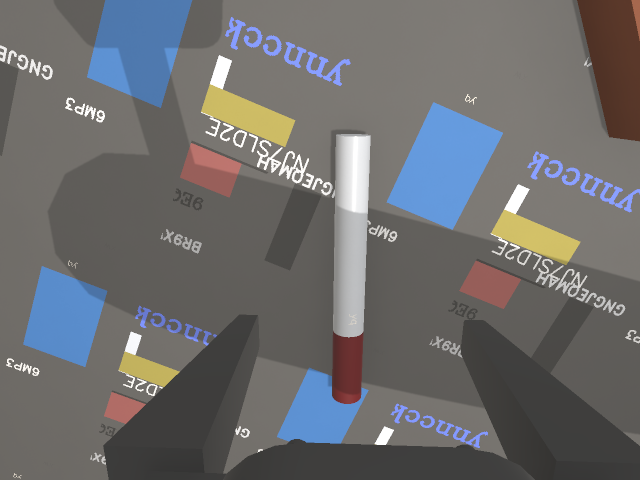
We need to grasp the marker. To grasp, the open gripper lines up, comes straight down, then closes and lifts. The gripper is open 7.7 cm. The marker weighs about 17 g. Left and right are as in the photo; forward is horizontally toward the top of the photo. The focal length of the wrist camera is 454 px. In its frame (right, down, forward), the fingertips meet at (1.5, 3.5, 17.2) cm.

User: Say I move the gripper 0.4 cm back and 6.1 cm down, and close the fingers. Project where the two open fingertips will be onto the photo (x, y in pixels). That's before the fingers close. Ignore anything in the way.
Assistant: (278, 280) and (430, 283)

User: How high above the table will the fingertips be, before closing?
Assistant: 0.8 cm

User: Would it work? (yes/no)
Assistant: yes
